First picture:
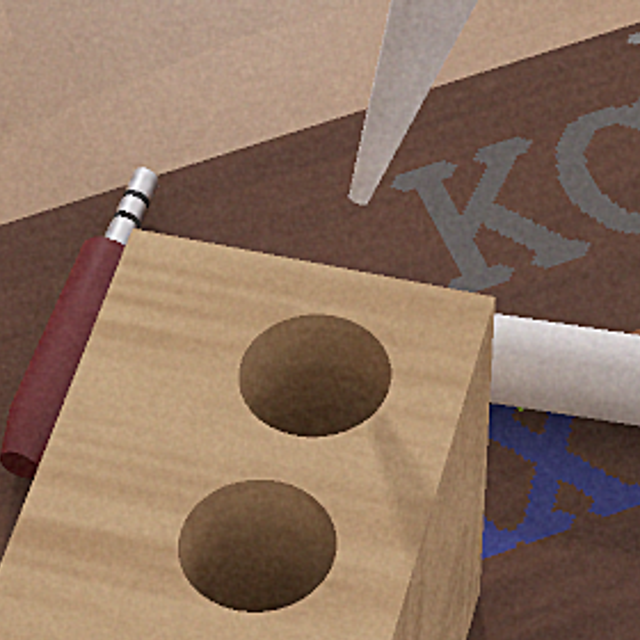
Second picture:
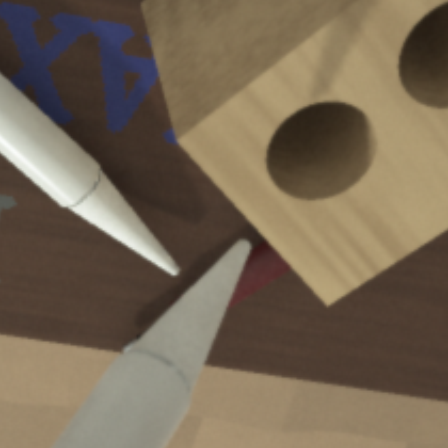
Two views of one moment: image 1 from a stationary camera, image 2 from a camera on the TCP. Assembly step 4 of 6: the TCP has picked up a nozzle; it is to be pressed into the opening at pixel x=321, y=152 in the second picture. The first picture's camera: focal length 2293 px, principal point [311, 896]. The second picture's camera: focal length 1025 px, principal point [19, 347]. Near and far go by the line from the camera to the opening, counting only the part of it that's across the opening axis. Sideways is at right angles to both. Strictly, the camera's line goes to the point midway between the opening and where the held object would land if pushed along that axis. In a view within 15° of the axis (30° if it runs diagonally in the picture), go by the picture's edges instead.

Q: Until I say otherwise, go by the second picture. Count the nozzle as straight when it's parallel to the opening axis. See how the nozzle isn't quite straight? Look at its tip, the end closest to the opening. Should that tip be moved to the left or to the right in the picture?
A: Left
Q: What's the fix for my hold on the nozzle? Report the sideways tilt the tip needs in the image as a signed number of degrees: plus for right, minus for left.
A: -32°
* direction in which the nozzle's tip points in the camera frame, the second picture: [0.52, -0.64, 0.57]
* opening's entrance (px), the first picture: [314, 374]
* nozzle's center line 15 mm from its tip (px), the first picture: [415, 45]
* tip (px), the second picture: [244, 245]
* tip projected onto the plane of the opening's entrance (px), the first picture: [359, 265]
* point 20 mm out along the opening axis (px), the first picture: [306, 226]
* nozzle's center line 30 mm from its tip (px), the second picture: [140, 399]
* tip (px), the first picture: [358, 199]
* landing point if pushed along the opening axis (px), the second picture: [232, 209]
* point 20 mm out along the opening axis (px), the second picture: [361, 232]
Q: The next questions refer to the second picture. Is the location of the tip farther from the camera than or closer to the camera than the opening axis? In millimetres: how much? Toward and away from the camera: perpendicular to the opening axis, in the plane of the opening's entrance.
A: farther, 3.0 mm
